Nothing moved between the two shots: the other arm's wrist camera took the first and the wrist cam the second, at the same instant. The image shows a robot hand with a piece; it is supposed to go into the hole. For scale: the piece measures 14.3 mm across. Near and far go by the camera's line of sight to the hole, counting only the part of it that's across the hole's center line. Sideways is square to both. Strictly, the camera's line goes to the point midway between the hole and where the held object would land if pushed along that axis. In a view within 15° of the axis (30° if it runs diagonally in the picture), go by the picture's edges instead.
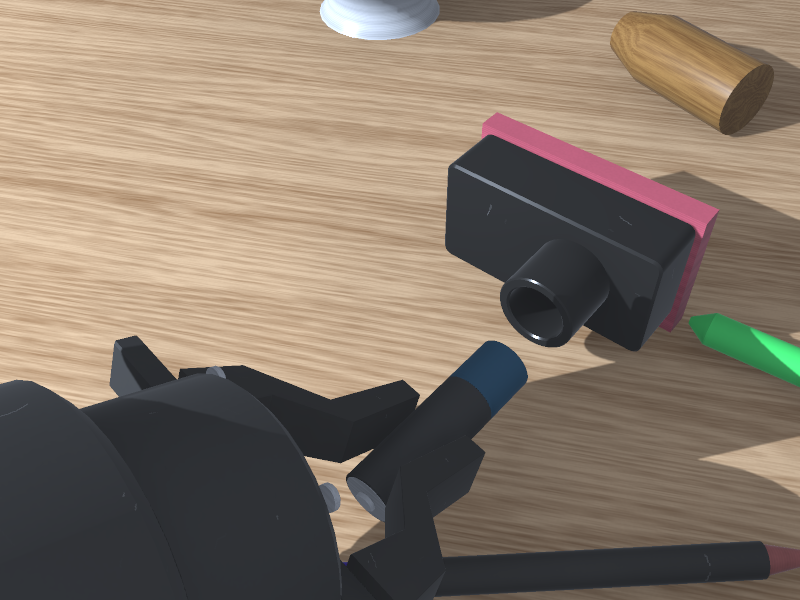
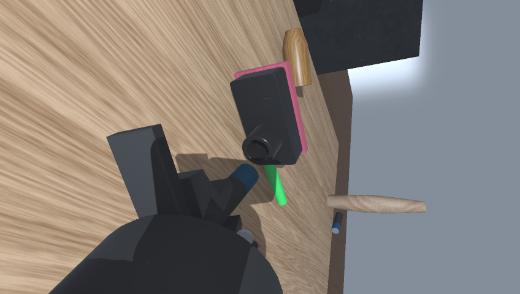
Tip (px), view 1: [505, 362]
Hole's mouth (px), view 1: [534, 314]
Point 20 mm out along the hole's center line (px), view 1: [490, 359]
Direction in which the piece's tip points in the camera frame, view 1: [0.67, -0.57, 0.47]
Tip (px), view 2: [248, 173]
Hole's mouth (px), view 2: [257, 151]
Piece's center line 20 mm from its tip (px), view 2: [230, 192]
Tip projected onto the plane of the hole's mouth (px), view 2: [261, 156]
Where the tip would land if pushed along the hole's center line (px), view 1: [548, 316]

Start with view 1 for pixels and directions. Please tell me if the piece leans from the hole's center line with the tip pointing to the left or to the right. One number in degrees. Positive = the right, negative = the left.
1

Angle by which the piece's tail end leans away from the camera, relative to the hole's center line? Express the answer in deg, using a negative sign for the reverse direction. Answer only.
4

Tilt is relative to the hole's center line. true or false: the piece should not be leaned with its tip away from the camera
false

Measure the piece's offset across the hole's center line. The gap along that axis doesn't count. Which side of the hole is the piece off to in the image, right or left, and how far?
Right, 3.1 mm

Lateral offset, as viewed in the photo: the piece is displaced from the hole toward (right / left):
Right

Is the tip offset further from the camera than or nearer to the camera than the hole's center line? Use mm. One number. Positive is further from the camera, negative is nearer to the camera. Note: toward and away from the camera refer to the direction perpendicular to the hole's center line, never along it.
-3.2

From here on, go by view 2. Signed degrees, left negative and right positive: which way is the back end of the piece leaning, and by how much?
-4°

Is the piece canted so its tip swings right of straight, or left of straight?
Right

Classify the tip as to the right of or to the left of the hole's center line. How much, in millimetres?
Right, 4.2 mm
